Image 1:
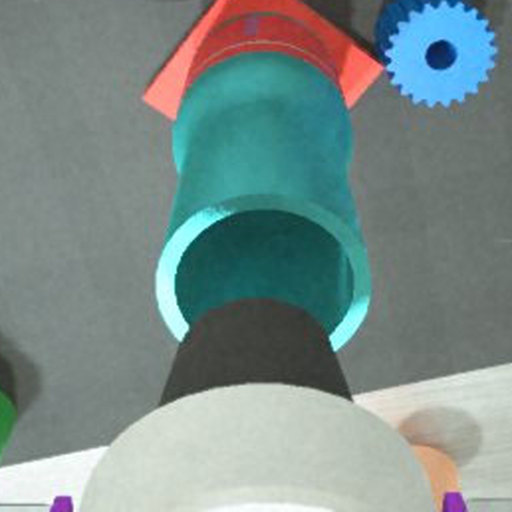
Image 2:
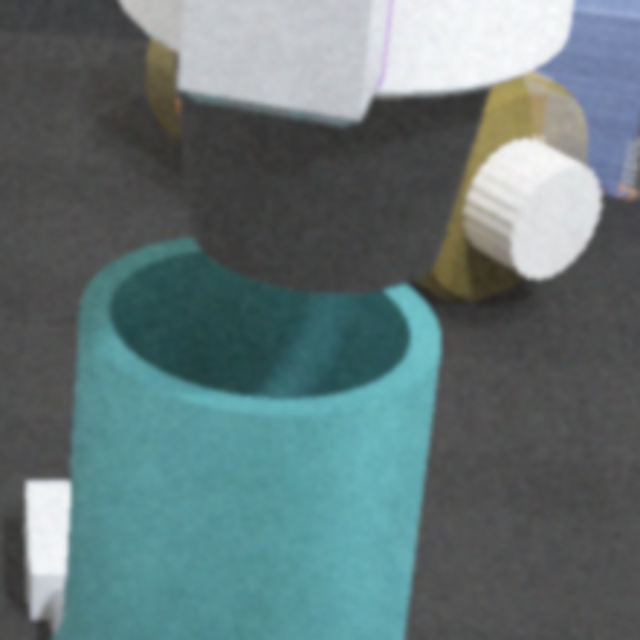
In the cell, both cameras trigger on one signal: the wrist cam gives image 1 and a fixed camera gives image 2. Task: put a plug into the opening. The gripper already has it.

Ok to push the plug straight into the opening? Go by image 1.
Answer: Not yet. Move the plug 1.4 mm right and 4.9 mm to the near side. Then push it straight in.
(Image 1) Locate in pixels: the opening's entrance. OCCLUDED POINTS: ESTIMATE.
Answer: (264, 287)
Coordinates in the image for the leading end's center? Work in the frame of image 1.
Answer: (255, 363)
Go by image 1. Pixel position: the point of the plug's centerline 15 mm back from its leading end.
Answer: (256, 447)
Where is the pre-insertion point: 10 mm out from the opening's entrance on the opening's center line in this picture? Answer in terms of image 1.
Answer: (264, 329)
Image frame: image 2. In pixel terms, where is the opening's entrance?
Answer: (259, 319)
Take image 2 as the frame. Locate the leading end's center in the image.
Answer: (313, 234)
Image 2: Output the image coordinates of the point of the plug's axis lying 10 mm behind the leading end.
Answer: (323, 144)
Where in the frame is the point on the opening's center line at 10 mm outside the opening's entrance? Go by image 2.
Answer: (267, 234)
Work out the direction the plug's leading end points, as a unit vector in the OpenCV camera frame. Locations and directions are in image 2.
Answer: [-0.03, 0.92, 0.39]
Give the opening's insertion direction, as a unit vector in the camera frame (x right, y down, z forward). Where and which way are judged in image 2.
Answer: [-0.02, 0.91, 0.41]
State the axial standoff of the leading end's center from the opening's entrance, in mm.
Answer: 11.7
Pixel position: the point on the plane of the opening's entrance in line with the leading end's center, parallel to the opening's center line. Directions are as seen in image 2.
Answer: (303, 335)
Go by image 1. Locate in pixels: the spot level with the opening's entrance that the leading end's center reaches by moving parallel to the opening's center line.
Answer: (256, 311)
